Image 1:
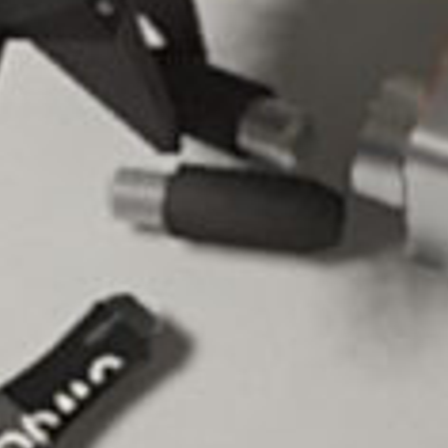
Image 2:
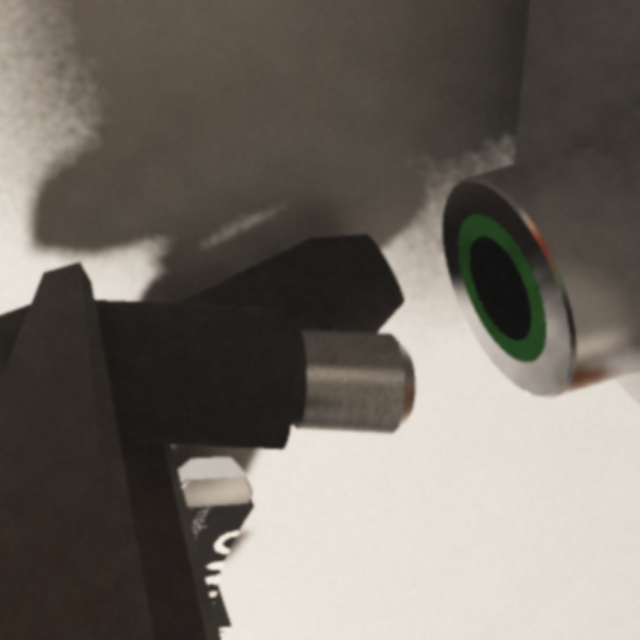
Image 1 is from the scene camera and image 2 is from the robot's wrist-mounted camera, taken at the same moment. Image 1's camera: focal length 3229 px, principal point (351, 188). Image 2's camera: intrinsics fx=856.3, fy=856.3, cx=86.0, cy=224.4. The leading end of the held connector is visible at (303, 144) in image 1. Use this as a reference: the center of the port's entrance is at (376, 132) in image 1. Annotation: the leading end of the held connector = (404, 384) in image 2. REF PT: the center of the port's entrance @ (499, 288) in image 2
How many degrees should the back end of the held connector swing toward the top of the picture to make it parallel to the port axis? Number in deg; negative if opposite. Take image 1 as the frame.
-4

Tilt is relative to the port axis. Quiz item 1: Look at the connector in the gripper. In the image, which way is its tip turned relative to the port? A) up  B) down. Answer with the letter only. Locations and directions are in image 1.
B

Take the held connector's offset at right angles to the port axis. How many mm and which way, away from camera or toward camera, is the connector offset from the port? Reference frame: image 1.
6.1 mm toward the camera.

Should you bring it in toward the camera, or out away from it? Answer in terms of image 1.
Out away from it

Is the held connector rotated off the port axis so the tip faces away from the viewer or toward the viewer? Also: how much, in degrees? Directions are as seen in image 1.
Toward, 19 deg

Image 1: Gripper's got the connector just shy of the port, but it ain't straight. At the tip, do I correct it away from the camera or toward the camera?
Away
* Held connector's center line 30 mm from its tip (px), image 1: (193, 98)
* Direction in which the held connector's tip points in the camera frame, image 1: [0.76, 0.32, -0.56]
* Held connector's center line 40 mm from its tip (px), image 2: (59, 366)
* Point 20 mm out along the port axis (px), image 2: (327, 340)
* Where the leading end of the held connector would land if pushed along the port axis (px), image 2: (503, 353)
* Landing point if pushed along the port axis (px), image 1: (358, 162)

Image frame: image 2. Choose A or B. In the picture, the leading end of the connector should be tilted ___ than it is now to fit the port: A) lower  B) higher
B

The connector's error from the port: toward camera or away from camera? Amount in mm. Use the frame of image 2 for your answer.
Away from camera, 5.7 mm.

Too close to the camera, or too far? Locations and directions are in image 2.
Too far.

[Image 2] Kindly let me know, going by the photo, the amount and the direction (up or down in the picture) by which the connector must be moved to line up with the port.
Up, 7.1 mm

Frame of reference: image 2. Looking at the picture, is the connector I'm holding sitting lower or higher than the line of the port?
lower
